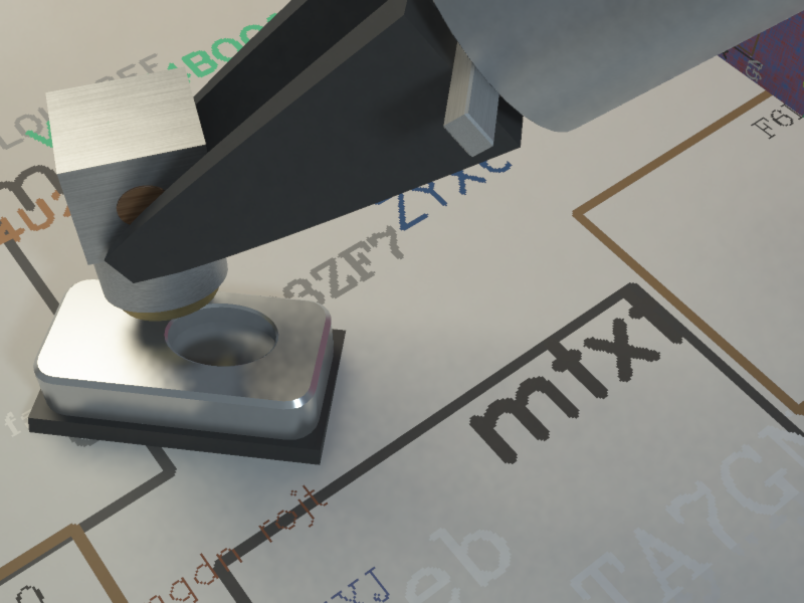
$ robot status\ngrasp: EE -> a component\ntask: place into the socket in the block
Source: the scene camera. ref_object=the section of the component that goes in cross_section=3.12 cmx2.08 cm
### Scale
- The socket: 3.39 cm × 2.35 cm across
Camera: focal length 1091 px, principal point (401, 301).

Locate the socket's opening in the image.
(221, 334)

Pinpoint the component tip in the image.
(170, 294)

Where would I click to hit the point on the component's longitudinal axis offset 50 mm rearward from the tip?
(139, 178)

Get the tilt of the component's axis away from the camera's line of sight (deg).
41 deg

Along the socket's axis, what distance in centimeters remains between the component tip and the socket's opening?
0.70 cm

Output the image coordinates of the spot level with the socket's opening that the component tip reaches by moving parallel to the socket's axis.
(173, 309)

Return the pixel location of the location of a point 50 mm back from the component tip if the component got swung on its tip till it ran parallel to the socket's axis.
(142, 174)

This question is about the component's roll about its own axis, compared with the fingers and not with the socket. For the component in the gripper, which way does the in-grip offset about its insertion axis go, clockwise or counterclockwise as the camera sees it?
counterclockwise

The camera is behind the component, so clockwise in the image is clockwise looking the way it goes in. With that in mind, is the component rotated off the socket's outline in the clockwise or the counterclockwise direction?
It's rotated off in the counterclockwise direction.

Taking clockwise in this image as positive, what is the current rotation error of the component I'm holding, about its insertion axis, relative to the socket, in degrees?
-24°

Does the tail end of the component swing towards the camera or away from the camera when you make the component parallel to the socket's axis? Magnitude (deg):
Away, 2 deg

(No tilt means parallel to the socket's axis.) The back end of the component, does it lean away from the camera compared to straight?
No

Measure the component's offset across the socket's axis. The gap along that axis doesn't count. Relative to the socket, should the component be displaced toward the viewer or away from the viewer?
Toward the viewer

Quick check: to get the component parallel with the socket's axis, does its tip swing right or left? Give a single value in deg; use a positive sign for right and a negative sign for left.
-1

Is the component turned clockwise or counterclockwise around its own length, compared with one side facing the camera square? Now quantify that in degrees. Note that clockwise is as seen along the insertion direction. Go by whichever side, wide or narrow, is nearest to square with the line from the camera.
Clockwise, 2 deg
